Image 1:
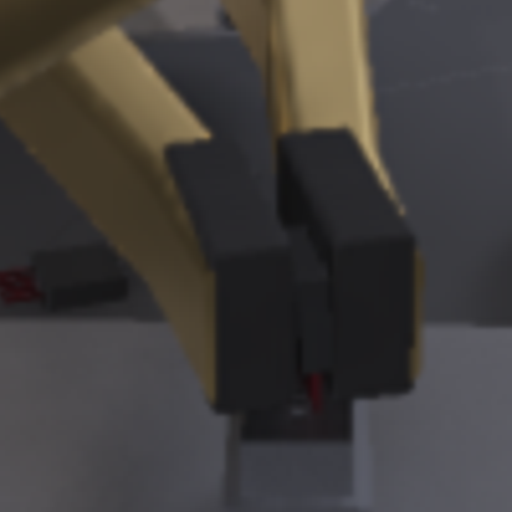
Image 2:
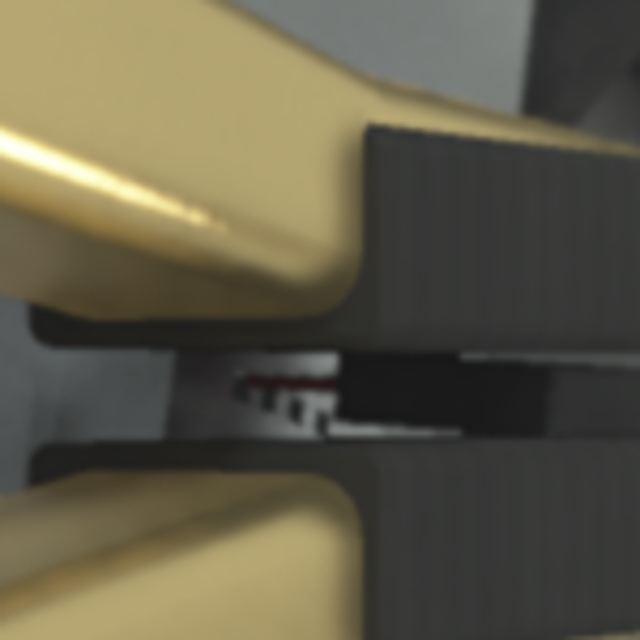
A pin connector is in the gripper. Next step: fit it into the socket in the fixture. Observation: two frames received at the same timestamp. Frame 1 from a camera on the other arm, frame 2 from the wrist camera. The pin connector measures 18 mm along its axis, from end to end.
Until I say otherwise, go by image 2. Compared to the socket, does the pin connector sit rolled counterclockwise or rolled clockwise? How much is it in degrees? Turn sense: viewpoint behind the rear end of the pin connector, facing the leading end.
counterclockwise, 14°
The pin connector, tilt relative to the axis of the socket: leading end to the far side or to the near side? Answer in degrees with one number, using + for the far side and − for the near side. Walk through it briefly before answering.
If it were straight, the pin connector would be seen about 57° from end-on
It's seen about 60° from end-on
Its rear end leans 60 - 57 = 3° to the far side, so its leading end points to the near side
Answer: -3
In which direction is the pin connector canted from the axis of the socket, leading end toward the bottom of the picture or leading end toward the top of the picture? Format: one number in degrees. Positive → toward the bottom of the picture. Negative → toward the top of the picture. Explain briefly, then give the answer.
Leading end at [289, 381]
10 mm back along its center line: [463, 393]
If it were straight, that would be at [458, 380]
The difference has a component of 12.6 px toward the bottom of the picture
At about 20.13 px/mm, that's 12.6 / 20.13 = 0.6 mm
Its rear end leans asin(0.6 / 10) = 3° that way, so its leading end points toward the top of the picture
Answer: -3
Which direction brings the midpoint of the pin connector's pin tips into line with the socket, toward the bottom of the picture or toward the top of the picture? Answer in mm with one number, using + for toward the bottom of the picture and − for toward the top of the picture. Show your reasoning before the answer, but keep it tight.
Leading end at [289, 381], socket at [283, 404]
Gap along the axis ≈ 0.4 mm
Pushed straight in, it lands at [282, 381]
Its miss has a component of 23.7 px toward the top of the picture
Scale that way ≈ 19.58 px/mm
Offset = 23.7 / 19.58 = 1.2 mm
Answer: 1.2
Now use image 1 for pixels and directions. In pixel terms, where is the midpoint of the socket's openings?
[298, 395]
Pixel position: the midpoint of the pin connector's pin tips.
[308, 391]
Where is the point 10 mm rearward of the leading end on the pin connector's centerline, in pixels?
[305, 313]
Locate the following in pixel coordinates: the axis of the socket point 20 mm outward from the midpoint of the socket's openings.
[299, 232]
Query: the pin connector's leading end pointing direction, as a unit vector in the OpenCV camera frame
[0.04, 0.95, 0.32]
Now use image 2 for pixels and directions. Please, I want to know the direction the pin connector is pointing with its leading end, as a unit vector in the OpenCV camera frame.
[-0.89, -0.06, 0.45]
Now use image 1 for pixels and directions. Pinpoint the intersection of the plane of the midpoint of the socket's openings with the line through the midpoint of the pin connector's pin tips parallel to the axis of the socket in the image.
[308, 394]
